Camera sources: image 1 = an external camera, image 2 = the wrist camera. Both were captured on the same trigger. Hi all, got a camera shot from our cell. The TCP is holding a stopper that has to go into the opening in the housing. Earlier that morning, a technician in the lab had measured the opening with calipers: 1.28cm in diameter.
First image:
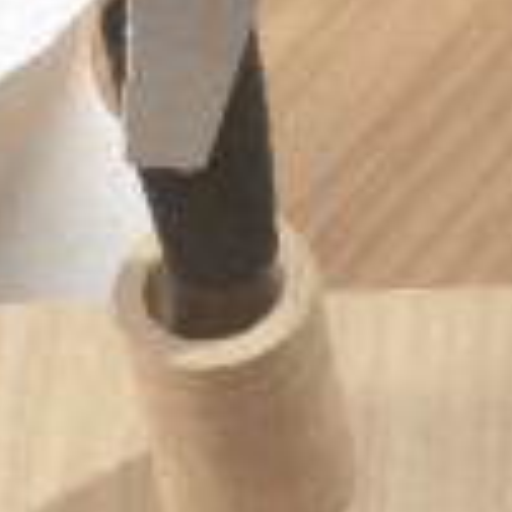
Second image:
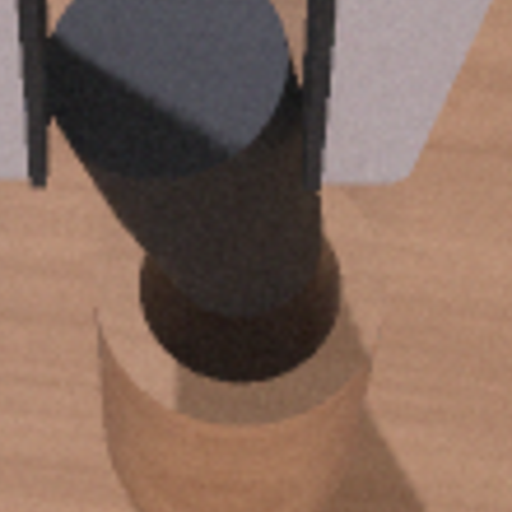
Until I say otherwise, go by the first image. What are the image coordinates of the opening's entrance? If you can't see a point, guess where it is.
x=214, y=285
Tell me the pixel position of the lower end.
x=222, y=252
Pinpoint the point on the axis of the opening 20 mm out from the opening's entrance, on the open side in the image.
x=179, y=142
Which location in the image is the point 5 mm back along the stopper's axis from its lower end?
x=214, y=209
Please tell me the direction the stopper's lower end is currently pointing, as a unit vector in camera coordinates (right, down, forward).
[0.06, 0.80, 0.59]
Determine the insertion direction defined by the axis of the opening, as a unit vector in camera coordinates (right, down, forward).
[0.05, 0.69, 0.73]
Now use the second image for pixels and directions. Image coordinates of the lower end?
x=243, y=239
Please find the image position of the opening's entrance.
x=240, y=285
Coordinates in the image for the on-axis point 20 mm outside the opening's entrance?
x=249, y=168
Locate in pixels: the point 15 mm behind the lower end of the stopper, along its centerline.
x=202, y=148
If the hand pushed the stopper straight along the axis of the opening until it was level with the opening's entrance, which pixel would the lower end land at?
x=241, y=264
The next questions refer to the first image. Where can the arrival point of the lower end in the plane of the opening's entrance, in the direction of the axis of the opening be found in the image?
x=230, y=284
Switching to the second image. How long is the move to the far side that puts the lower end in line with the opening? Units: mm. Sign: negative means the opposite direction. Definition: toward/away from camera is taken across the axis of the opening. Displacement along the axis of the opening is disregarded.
-1.4
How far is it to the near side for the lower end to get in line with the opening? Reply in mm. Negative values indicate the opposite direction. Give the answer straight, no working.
1.4
